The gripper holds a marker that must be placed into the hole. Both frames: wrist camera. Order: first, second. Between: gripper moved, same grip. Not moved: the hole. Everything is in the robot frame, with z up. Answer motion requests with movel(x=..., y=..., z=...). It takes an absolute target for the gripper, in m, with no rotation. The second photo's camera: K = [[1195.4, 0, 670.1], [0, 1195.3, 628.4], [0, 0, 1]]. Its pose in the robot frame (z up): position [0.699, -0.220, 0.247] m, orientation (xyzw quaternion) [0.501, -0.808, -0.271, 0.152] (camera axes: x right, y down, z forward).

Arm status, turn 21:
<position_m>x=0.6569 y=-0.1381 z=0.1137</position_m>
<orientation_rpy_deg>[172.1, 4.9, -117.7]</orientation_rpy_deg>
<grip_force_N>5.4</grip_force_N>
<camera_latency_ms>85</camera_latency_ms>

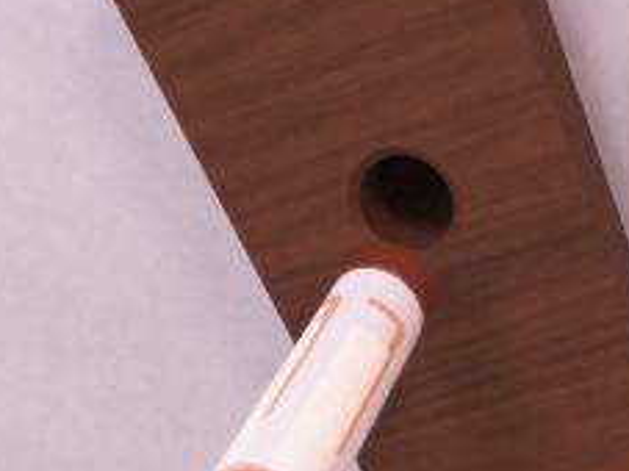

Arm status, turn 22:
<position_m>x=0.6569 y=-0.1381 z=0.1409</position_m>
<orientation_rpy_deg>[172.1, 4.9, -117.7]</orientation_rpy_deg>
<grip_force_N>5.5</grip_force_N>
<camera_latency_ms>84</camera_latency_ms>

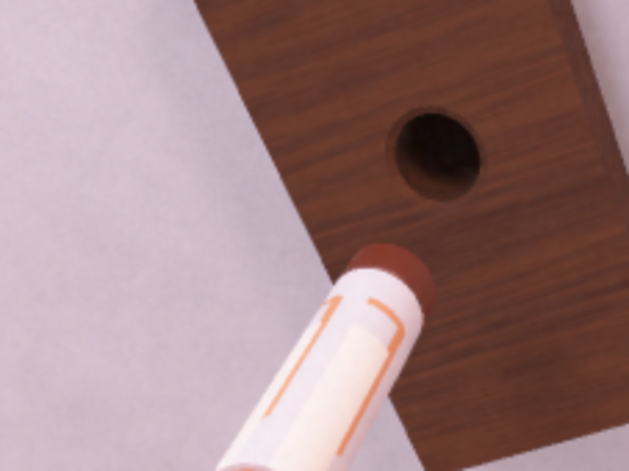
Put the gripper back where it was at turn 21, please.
movel(x=0.6569, y=-0.1381, z=0.1137)

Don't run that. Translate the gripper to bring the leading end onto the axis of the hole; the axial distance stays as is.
movel(x=0.6630, y=-0.1403, z=0.1409)

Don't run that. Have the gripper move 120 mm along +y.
movel(x=0.6569, y=-0.0181, z=0.1409)
